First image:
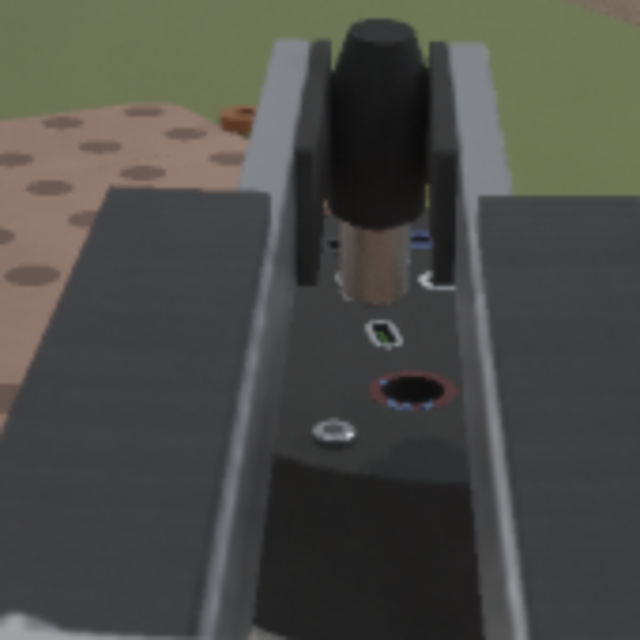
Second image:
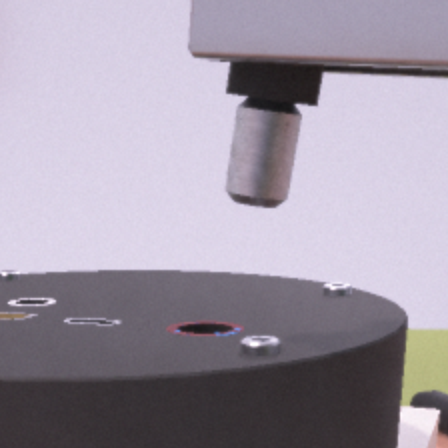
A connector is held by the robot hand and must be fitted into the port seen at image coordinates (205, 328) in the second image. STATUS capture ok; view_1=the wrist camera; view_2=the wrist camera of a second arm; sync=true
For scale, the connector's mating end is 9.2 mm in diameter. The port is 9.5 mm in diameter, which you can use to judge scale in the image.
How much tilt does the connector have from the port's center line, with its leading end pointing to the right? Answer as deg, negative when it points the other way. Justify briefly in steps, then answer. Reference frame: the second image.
Leading end at [254, 203]
10 mm back along its center line: [266, 130]
If it were straight, that would be at [256, 130]
The difference has a component of 10.1 px to the right
At about 7.09 px/mm, that's 10.1 / 7.09 = 1.4 mm
Its upper end leans asin(1.4 / 10) = 8° that way, so its leading end points to the left
Final answer: -8

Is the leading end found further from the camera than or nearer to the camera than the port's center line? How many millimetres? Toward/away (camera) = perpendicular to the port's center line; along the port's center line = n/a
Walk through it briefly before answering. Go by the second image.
The second image: leading end at [254, 203], port at [205, 328]
The first image: leading end at [374, 294], port at [413, 390]
Let g be the gap along the axis, d the offset away from the second image's camera, and s the offset to the right in the second image
s ≈ 7.5 mm
In the second image it looks 17.9 mm out along the axis: 0.98 g + 0.19 d = 17.9
In the first image it looks -5.4 mm across the axis (right is positive): 0.86 d + 0.51 s = -5.4
Solving: g = 20.3 mm, d = -10.7 mm
Final answer: 10.7 mm nearer

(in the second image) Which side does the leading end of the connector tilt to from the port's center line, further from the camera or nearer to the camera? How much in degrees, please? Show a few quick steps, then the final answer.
If it were straight, the connector would be seen about 87° from end-on
It's seen about 84° from end-on
Its upper end leans 87 - 84 = 3° nearer to the camera, so its leading end points further from the camera
Final answer: 3° further
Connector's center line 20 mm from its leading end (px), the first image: [377, 164]
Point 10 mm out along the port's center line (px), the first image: [413, 329]
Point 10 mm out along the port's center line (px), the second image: [205, 267]
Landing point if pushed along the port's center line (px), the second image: [251, 341]
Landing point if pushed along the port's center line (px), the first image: [373, 426]
